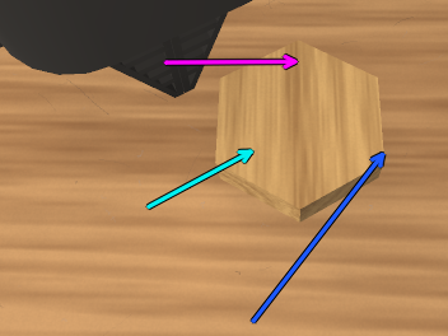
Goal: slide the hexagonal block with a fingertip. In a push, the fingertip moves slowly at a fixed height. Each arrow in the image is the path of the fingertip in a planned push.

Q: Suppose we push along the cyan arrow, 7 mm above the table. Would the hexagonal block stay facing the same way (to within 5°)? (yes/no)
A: yes
